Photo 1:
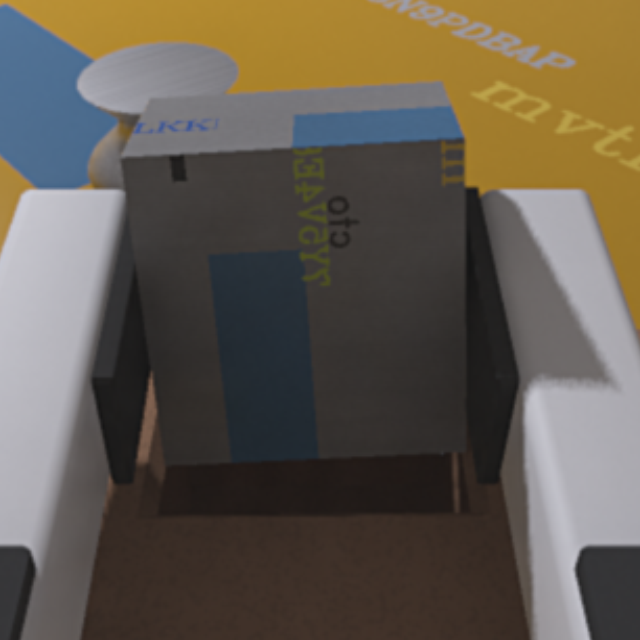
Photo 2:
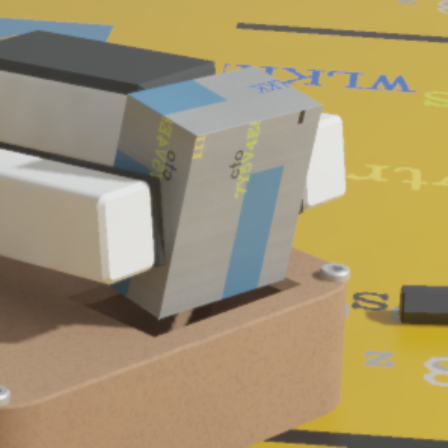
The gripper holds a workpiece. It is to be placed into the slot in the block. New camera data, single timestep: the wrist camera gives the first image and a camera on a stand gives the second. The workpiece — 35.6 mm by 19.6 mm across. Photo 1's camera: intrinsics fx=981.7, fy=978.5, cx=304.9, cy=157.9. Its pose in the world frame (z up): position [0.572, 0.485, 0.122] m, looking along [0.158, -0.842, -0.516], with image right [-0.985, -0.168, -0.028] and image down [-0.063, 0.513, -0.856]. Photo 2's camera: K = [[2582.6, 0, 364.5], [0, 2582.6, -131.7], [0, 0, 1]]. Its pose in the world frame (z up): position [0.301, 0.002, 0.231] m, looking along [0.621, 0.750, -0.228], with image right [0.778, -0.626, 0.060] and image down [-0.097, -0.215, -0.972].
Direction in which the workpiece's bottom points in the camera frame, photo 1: [0.06, 0.93, 0.37]
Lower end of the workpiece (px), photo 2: (189,276)
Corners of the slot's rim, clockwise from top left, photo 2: (80,297), (214,253), (288,283), (154,331)
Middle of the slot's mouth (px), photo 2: (185,290)
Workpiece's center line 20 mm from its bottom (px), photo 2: (208,188)

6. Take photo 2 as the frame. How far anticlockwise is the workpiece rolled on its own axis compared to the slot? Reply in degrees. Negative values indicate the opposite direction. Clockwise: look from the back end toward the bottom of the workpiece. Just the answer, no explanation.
+1

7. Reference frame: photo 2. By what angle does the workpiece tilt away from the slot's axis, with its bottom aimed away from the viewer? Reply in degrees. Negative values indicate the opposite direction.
+5

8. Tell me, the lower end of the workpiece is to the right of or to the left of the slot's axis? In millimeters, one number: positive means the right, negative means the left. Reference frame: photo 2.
+1
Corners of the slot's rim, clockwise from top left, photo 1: (178,376), (451,373), (472,501), (155,504)

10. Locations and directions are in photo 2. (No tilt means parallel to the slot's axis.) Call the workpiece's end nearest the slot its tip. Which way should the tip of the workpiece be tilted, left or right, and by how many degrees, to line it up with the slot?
Right, 8 degrees
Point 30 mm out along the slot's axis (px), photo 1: (307,244)
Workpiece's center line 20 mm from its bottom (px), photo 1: (304,269)
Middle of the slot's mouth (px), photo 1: (313,434)
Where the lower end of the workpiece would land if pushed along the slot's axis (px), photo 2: (188,292)

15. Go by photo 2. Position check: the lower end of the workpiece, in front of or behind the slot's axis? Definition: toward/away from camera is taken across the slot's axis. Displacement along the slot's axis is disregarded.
In front
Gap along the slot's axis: 3 mm
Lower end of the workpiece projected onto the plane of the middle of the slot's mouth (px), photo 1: (315,427)
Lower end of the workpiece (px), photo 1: (314,408)
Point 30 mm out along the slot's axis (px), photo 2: (192,150)
